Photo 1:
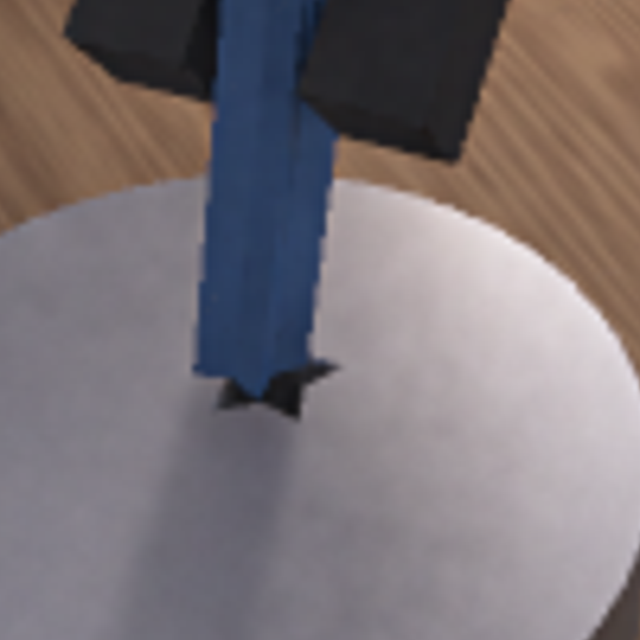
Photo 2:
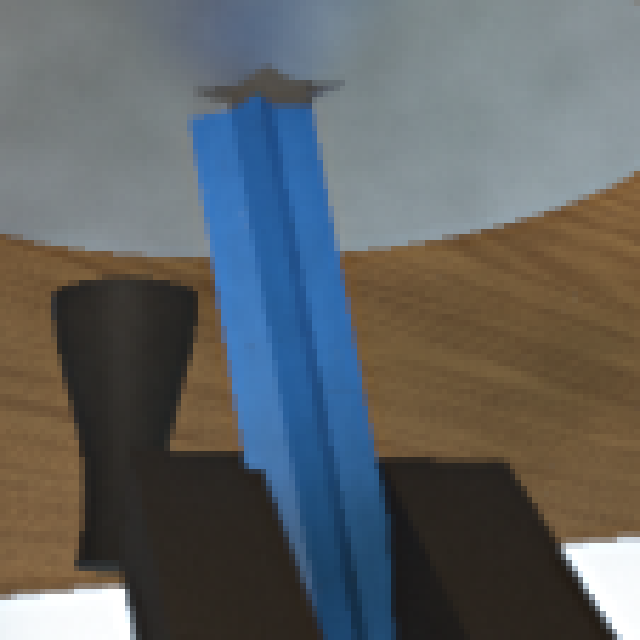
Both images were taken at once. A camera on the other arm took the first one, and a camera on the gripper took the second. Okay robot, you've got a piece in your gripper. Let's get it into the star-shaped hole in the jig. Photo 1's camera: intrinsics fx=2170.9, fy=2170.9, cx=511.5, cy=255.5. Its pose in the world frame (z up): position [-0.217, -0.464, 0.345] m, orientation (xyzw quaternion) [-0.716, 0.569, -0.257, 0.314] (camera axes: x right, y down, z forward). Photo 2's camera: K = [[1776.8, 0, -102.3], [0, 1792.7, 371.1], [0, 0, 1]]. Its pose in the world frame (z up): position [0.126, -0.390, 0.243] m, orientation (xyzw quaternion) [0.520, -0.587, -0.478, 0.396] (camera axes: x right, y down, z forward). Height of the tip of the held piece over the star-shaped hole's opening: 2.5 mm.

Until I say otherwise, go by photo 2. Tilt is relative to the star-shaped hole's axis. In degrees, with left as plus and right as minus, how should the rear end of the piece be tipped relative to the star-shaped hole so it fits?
+8°
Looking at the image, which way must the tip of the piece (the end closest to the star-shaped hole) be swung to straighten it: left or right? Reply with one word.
right
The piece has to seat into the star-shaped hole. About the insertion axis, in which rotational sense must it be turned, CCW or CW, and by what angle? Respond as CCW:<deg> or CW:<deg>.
CCW:12
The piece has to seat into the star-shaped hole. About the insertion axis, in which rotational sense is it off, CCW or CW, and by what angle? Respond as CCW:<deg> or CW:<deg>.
CW:12
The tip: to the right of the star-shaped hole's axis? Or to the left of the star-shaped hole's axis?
Left
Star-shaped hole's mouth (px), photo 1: [268, 373]
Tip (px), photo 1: [247, 356]
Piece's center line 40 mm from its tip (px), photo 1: [275, 83]
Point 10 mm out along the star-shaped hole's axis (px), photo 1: [263, 309]
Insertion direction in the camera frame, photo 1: [-0.01, 0.74, 0.67]
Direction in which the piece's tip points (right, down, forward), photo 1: [-0.15, 0.71, 0.68]
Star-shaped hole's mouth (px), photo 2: [268, 96]
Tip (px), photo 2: [246, 119]
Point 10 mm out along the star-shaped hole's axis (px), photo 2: [269, 186]
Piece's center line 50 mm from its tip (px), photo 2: [327, 591]
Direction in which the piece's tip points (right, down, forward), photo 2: [-0.11, -0.96, 0.25]
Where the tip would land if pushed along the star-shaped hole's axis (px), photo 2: [246, 97]
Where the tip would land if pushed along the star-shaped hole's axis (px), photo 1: [248, 371]
